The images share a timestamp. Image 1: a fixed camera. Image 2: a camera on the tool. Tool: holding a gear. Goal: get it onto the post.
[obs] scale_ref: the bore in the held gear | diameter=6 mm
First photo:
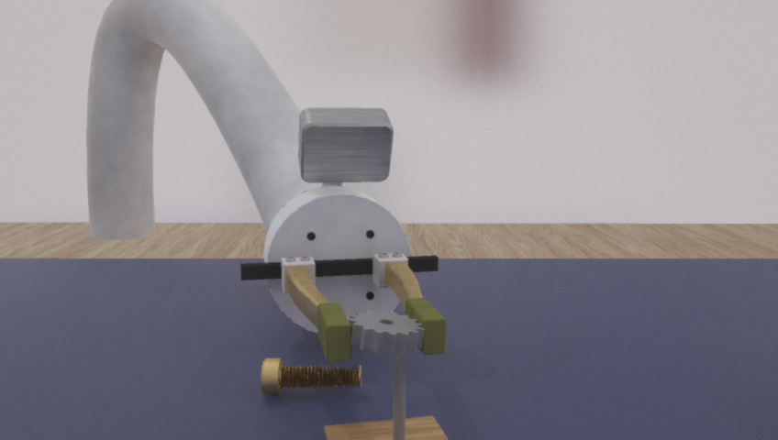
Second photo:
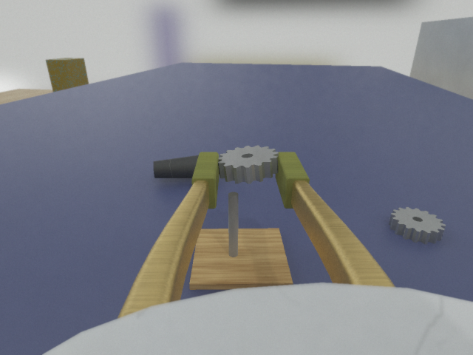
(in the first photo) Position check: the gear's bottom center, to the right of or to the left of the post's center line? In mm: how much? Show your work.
Bottom at (384, 341), post at (399, 359)
Gap along the axis ≈ 10.5 mm
Pushed straight on, it lands at (384, 365)
Its miss has a component of 15.7 px to the left
Scale that way ≈ 2.41 px/mm
Offset = 15.7 / 2.41 = 6.5 mm
Final answer: 6.5 mm left
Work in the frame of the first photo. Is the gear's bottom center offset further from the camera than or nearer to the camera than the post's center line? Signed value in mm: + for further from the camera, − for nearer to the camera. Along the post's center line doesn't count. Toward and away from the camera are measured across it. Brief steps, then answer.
The first photo: bottom at (384, 341), post at (399, 359)
The second photo: bottom at (248, 170), post at (233, 194)
Let g be the gap along the axis, d the offset away from the first photo's camera, and s the offset to the right in the first photo
s ≈ -6.5 mm
In the first photo it looks 7.1 mm out along the axis: 0.93 g + 0.36 d = 7.1
In the second photo it looks 12.0 mm out along the axis: 0.89 g - 0.45 d + 0.1 s = 12.0
Solving: g = 10.5 mm, d = -7.4 mm
Final answer: -7.4
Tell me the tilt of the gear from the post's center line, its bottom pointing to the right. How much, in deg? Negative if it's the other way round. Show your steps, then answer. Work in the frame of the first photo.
Bottom at (384, 341)
10 mm back along its center line: (387, 317)
If it were straight, that would be at (384, 317)
The difference has a component of 2.9 px to the right
At about 2.47 px/mm, that's 2.9 / 2.47 = 1.2 mm
Its back end leans asin(1.2 / 10) = 7° that way, so its bottom points to the left
Final answer: -7
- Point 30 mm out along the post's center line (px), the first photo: (400, 290)
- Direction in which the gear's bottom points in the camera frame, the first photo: [-0.12, 0.98, 0.16]
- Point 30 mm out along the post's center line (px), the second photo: (233, 137)
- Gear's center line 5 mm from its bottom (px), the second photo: (247, 161)
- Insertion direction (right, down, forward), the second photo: [0.00, 0.91, 0.42]
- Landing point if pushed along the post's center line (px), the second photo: (248, 189)
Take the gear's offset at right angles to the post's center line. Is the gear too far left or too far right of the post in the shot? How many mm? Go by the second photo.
Right, 7.8 mm
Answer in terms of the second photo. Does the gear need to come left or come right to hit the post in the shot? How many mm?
Left, 7.8 mm
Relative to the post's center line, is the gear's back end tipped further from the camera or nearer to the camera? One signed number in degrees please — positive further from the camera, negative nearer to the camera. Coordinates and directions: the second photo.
0
